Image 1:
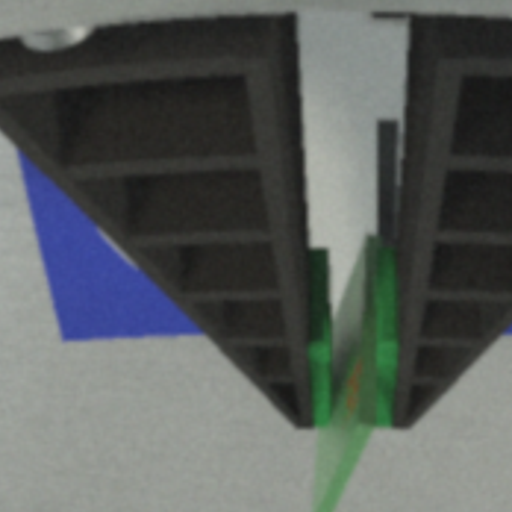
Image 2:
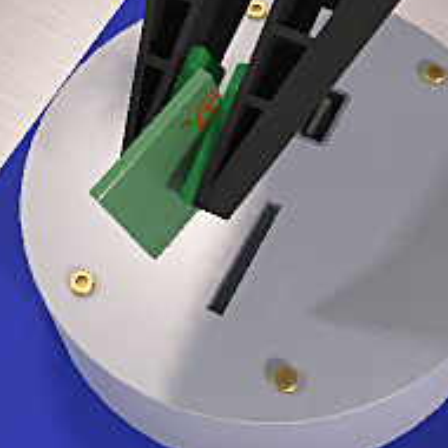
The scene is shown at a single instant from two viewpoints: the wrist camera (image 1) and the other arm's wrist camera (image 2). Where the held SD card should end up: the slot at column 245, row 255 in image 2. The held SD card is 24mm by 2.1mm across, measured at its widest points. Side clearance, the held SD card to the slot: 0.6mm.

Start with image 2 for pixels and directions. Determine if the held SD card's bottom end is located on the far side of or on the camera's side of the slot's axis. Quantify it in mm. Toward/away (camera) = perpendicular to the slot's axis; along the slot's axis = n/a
Camera's side, 0.8 mm
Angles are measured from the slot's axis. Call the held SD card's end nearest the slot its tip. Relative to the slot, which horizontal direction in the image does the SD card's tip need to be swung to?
Left
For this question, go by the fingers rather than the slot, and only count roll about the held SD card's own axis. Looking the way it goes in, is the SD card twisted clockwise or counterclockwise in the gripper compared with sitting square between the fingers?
It's twisted clockwise in the gripper.
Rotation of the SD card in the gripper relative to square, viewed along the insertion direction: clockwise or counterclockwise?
Clockwise
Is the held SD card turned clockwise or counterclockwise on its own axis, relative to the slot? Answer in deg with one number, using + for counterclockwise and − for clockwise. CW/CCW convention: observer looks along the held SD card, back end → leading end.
-15
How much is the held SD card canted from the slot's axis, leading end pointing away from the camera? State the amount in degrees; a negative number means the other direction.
10
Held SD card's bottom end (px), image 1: [351, 292]
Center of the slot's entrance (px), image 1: [387, 191]
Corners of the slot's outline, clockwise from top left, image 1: [377, 119], [399, 119], [396, 258], [376, 258]
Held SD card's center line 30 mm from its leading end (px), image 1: [341, 467]
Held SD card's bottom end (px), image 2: [198, 202]
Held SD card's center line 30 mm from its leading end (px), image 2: [153, 137]
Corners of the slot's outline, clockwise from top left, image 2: [266, 199], [282, 205], [222, 316], [205, 308]
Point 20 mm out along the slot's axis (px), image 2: [240, 202]
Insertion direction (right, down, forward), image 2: [0.05, 0.59, 0.81]
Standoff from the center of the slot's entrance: 23.1 mm
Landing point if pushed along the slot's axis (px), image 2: [207, 264]
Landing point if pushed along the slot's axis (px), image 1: [352, 216]
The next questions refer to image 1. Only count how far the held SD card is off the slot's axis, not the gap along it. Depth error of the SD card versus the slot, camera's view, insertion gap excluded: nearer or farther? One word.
farther
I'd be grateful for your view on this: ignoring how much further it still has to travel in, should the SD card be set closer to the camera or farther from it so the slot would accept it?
closer
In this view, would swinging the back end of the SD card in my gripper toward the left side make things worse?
Yes
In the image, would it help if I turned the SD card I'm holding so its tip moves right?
No
